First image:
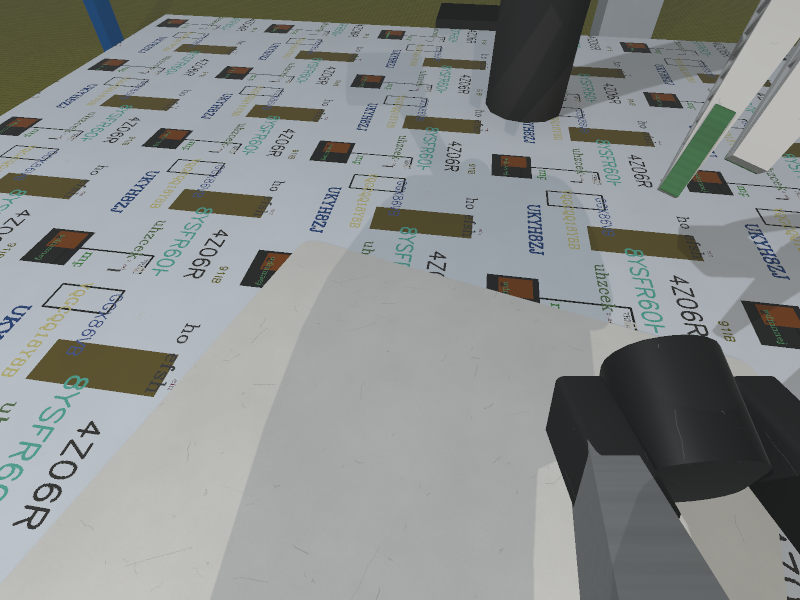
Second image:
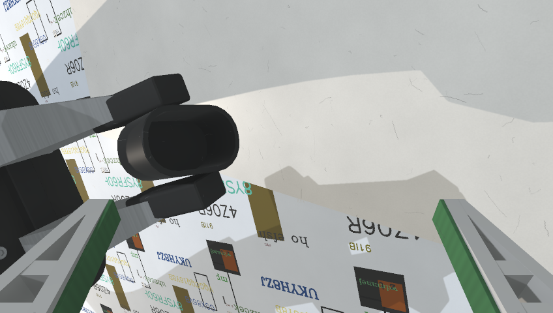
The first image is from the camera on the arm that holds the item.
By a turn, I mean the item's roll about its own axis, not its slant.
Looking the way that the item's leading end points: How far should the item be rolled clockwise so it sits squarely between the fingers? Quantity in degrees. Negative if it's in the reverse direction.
15

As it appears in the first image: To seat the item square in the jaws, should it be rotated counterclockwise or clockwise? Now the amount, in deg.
Clockwise, 15°

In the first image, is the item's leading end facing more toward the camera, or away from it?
Away

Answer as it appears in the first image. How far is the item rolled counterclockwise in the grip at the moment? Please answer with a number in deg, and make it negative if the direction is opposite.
15
